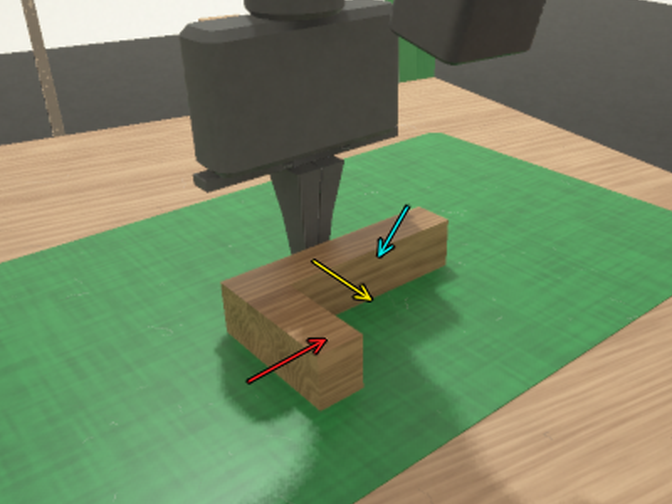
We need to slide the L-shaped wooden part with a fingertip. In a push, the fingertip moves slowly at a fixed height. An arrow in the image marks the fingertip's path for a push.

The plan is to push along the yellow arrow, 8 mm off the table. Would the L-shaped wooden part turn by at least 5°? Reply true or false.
true
